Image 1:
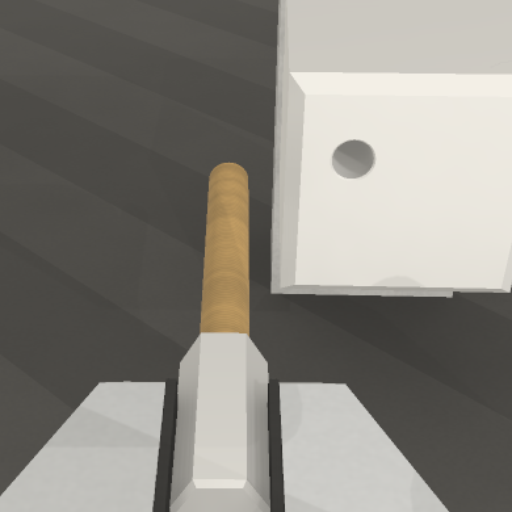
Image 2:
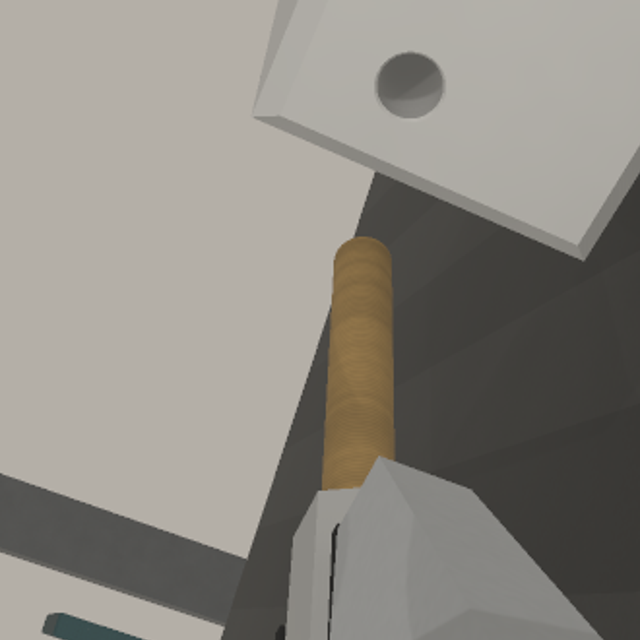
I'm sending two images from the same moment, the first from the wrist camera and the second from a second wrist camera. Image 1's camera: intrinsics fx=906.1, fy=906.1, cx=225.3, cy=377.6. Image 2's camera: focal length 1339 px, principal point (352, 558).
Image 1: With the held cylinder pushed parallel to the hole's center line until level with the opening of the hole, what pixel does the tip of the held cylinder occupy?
(228, 179)
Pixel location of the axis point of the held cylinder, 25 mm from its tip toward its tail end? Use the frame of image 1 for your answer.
(225, 293)
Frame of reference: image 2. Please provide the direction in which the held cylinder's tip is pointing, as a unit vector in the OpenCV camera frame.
[0.02, -0.65, 0.76]
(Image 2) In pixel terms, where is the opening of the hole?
(410, 87)
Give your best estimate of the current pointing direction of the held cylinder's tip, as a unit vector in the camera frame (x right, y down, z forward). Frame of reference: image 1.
[0.02, -0.65, 0.76]
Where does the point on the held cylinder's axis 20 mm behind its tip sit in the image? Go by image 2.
(360, 392)
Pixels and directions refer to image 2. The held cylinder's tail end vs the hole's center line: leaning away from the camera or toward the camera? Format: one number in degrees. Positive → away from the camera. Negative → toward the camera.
-1
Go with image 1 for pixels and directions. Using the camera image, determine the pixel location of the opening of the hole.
(352, 160)
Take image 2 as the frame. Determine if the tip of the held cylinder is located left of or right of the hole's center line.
left
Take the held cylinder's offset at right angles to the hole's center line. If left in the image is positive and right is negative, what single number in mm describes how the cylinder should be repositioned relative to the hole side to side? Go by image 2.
-3.2 mm
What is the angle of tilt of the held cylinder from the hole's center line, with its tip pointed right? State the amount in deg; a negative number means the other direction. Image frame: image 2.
-1
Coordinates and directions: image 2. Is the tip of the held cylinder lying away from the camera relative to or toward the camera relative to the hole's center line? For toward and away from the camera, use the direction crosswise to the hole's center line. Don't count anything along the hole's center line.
away
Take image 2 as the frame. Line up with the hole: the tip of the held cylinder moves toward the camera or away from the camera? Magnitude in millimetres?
toward, 15.6 mm
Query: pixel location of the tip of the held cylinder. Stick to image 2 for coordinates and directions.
(362, 263)
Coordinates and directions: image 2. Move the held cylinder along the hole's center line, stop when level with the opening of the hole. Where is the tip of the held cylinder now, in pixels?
(363, 261)
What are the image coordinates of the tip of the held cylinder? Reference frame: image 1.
(228, 180)
